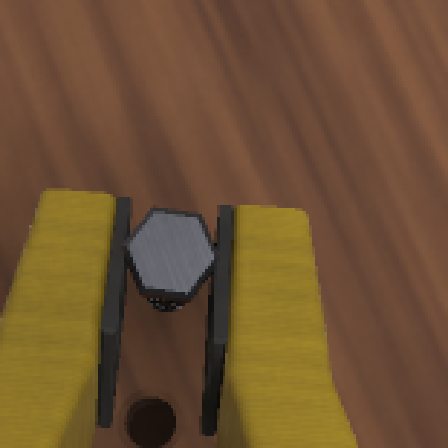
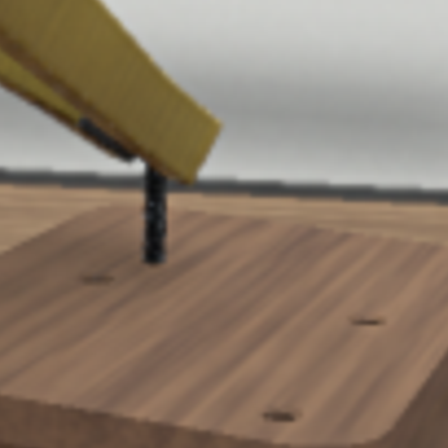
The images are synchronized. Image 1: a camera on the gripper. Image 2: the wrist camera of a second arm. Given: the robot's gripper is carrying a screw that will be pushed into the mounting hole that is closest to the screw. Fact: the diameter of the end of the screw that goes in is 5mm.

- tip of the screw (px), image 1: [167, 290]
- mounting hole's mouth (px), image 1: [150, 422]
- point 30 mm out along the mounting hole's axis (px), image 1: [130, 388]
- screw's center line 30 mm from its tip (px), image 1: [170, 258]
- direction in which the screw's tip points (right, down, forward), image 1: [-0.03, 0.23, 0.97]
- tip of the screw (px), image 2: [153, 261]
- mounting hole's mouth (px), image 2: [95, 278]
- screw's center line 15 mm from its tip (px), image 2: [155, 188]
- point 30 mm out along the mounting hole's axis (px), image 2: [100, 123]
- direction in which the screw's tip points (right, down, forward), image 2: [-0.05, 0.90, 0.42]
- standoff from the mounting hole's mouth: 1.6 mm
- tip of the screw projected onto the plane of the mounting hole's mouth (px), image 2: [153, 268]
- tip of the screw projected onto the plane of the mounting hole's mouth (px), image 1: [168, 293]
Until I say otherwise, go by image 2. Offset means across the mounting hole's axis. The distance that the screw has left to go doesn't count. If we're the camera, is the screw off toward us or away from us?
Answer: away from us
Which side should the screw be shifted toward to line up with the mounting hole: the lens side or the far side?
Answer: the lens side
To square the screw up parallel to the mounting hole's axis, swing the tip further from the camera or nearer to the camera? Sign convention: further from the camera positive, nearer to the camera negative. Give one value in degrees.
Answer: -5.8
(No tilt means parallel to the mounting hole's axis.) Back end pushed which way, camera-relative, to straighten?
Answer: Away from the camera.
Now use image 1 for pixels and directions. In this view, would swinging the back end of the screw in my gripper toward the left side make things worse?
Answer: No
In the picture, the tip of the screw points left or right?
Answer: left
